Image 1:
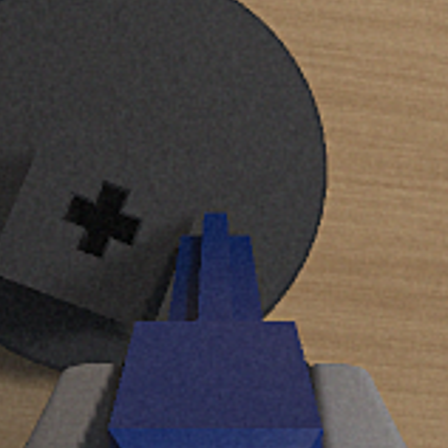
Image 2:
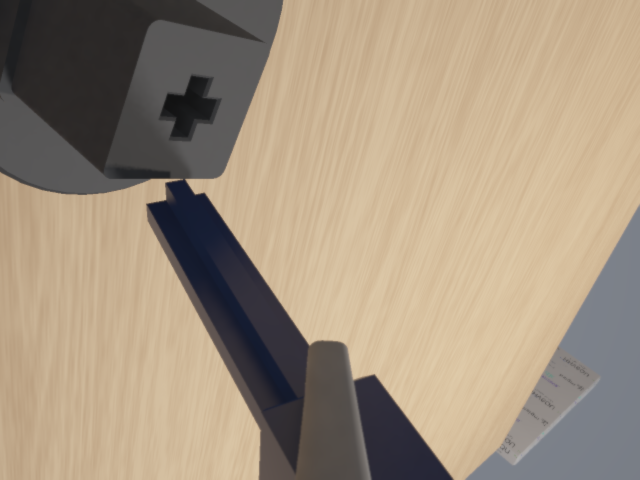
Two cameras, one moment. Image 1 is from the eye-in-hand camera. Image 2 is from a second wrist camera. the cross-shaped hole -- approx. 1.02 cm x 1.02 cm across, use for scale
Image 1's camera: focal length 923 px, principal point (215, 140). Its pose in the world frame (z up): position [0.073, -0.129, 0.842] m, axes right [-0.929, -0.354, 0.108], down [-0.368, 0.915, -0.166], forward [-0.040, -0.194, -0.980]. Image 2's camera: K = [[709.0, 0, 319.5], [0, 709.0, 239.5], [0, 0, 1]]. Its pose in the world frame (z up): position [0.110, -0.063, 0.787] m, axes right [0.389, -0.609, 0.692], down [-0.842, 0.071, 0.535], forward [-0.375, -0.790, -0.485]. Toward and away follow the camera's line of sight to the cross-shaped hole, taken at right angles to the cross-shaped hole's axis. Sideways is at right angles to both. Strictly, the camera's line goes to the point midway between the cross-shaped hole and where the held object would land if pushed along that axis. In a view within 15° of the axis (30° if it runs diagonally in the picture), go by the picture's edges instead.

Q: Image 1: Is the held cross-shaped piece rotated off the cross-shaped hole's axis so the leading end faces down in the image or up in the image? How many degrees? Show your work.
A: Leading end at (215, 246)
50 mm back along its center line: (215, 391)
If it were straight, that would be at (276, 216)
The difference has a component of 174.9 px down in the image
At about 11.42 px/mm, that's 174.9 / 11.42 = 15.3 mm
Its rear end leans asin(15.3 / 50) = 18° that way, so its leading end points up in the image
Answer: Up, 18°

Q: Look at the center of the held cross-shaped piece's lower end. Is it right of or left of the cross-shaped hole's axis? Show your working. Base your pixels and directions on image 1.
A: Leading end at (215, 246), cross-shaped hole at (101, 220)
Gap along the axis ≈ 1.7 mm
Pushed straight in, it lands at (214, 247)
Its miss has a component of 112.6 px right
Scale that way ≈ 7.0 px/mm
Offset = 112.6 / 7.0 = 16.1 mm
Answer: Right

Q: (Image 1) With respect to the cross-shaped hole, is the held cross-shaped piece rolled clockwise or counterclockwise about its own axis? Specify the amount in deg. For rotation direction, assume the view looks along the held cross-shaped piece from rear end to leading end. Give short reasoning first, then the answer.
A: Across its leading end, its midline runs from (180, 246) to (250, 246)
Matched to the cross-shaped hole, that would run from (183, 233) to (247, 258)
So it's rolled about 22° counterclockwise
Answer: Counterclockwise, 22°

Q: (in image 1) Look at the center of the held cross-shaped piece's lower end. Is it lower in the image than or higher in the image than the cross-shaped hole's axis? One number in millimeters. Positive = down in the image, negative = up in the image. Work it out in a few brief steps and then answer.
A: Leading end at (215, 246), cross-shaped hole at (101, 220)
Gap along the axis ≈ 1.7 mm
Pushed straight in, it lands at (214, 247)
Its miss has a component of 25.8 px down in the image
Scale that way ≈ 6.97 px/mm
Offset = 25.8 / 6.97 = 3.7 mm
Answer: 3.7
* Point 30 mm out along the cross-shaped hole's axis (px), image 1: (98, 198)
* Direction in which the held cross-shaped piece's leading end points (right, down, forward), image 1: [0.00, -0.14, 0.99]
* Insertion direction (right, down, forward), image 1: [-0.11, 0.17, 0.98]
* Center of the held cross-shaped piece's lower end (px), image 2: (175, 205)
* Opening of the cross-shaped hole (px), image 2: (191, 108)
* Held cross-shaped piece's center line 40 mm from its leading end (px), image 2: (275, 368)
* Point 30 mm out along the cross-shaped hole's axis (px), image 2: (327, 209)
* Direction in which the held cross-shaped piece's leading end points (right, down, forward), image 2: [-0.45, -0.54, 0.71]
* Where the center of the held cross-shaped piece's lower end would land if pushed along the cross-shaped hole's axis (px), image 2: (169, 200)

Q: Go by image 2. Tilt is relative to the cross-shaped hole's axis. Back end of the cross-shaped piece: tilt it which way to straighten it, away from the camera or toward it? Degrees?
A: Away from the camera, 17°

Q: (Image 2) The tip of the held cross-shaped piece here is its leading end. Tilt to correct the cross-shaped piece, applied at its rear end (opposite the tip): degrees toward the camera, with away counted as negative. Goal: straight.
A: -17°
